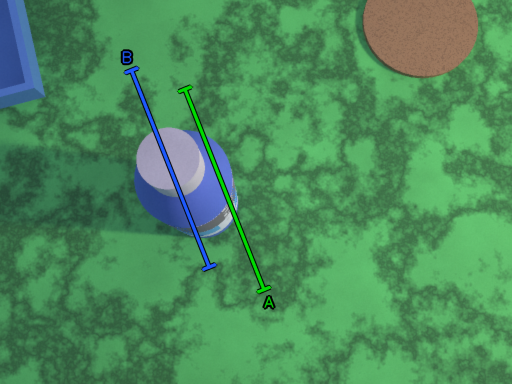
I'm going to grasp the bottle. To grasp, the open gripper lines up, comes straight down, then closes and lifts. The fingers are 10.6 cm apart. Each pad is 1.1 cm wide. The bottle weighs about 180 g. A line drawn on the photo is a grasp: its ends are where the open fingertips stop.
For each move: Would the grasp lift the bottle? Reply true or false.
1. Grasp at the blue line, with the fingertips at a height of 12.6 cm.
true
